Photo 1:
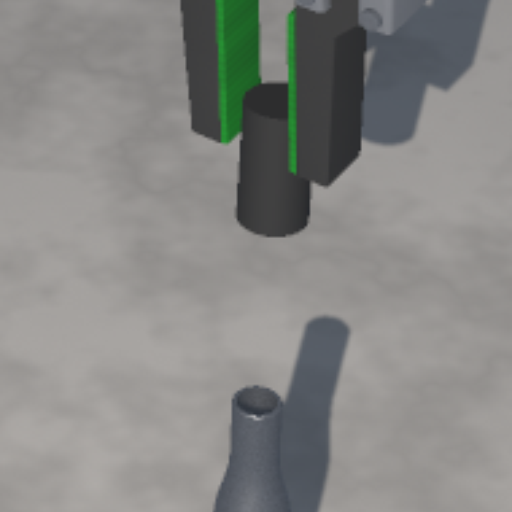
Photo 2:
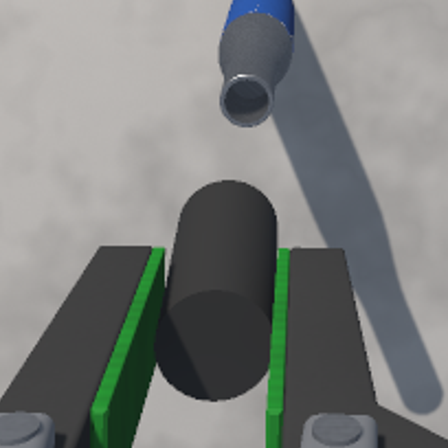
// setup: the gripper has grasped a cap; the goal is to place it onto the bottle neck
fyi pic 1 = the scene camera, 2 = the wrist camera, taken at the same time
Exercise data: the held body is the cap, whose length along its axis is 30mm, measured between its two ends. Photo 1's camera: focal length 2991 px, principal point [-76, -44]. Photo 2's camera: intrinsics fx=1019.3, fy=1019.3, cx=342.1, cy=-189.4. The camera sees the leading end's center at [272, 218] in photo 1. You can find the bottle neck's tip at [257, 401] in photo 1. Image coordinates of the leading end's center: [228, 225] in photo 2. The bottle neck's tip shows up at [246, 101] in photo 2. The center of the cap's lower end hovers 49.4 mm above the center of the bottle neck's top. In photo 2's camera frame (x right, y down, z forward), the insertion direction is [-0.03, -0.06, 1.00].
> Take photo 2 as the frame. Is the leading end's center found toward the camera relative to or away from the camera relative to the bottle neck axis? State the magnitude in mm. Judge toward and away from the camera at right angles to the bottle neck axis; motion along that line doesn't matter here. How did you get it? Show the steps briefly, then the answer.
Photo 2: leading end at [228, 225], bottle neck at [246, 101]
Photo 1: leading end at [272, 218], bottle neck at [257, 401]
Let g be the gap along the axis, d the offset away from photo 2's camera, and s the offset to the right in photo 2
s ≈ 0.6 mm
In photo 2 it looks 19.3 mm out along the axis: 0.34 g + 0.94 d = 19.3
In photo 1 it looks 39.5 mm out along the axis: 0.77 g + 0.49 d + 0.42 s = 39.5
Solving: g = 49.2 mm, d = 2.7 mm
So: Away, 2.7 mm

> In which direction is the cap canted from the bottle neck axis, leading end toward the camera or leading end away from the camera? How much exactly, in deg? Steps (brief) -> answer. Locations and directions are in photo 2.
If it were straight, the cap would be seen about 26° from end-on
It's seen about 30° from end-on
Its back end leans 30 - 26 = 4° away from the camera, so its leading end points toward the camera
So: Toward, 4 deg
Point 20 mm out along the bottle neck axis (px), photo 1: [260, 331]
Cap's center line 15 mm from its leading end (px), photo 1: [276, 159]
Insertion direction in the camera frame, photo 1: [0.02, 0.85, 0.52]
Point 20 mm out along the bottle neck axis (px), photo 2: [240, 137]
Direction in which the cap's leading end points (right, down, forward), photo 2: [-0.05, -0.13, 0.99]
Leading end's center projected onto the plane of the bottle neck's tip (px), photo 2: [247, 115]
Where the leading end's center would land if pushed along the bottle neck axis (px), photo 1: [263, 394]

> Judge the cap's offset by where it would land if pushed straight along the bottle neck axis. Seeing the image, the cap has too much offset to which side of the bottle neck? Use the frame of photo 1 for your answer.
The right

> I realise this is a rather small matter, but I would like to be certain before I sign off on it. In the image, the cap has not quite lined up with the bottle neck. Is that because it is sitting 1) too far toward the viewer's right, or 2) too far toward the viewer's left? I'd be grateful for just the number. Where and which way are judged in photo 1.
1

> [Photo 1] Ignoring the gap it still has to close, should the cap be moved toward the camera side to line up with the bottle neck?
Yes

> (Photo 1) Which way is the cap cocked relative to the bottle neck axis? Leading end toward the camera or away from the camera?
Toward

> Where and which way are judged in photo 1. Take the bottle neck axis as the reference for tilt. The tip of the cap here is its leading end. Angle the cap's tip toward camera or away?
away
